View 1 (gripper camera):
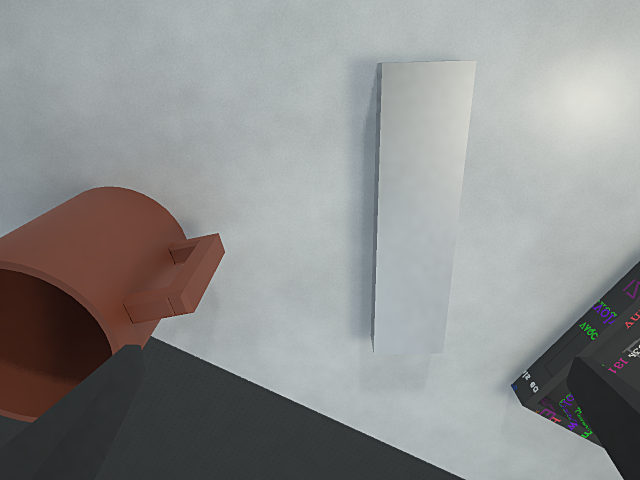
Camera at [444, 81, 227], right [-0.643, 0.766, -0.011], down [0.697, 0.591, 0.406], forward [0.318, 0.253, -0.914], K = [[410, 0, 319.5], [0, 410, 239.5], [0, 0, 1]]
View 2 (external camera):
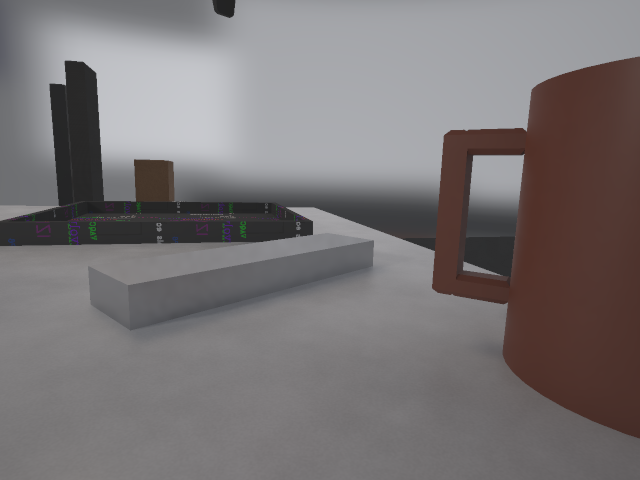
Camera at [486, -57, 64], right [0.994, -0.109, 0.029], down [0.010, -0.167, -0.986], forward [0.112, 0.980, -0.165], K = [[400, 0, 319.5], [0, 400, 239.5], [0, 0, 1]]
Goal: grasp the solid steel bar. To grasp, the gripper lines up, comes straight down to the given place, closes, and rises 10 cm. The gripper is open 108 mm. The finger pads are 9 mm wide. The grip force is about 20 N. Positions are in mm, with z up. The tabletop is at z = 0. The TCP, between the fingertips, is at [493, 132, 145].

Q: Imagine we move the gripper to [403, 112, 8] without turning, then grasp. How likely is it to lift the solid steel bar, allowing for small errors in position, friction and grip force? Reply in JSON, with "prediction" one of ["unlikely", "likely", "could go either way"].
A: {"prediction": "unlikely"}

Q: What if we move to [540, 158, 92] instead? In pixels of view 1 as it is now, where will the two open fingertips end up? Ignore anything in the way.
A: [189, 373] and [445, 379]

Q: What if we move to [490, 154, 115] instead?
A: [241, 327] and [568, 335]
